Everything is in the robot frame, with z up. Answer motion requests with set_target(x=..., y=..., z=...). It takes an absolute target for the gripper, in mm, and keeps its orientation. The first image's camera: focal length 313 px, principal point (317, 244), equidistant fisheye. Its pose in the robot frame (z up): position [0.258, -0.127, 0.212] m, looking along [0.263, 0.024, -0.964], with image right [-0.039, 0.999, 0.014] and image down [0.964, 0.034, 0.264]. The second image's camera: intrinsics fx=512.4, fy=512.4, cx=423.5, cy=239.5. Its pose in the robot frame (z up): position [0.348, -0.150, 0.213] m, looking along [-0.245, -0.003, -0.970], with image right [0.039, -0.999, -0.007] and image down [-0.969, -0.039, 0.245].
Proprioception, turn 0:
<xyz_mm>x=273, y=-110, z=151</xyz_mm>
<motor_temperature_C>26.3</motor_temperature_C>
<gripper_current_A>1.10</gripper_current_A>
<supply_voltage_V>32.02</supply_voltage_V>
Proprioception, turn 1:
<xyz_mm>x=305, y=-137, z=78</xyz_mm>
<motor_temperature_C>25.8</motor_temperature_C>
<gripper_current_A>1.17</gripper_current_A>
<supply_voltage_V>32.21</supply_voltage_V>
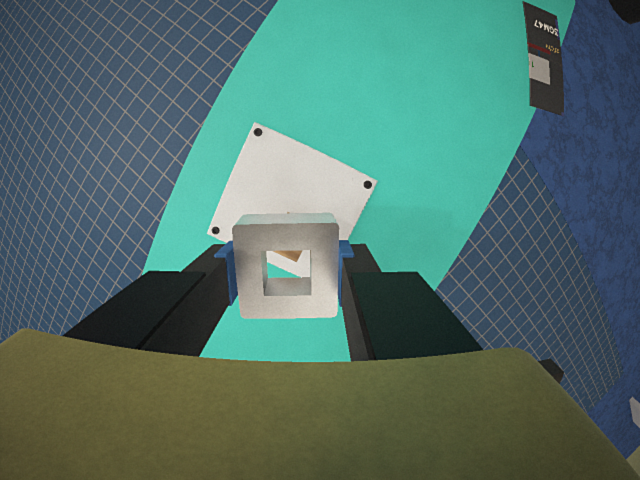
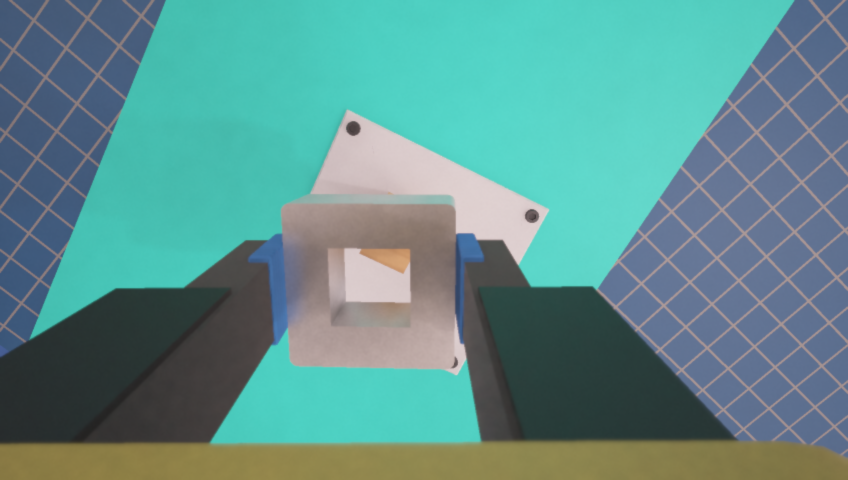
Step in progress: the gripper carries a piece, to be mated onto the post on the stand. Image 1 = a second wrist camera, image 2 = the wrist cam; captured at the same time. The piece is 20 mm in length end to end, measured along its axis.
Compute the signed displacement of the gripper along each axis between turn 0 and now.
x=32, y=-27, z=-73
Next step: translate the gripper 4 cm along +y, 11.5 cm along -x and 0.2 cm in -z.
set_target(x=190, y=-97, z=76)
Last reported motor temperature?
25.8 C
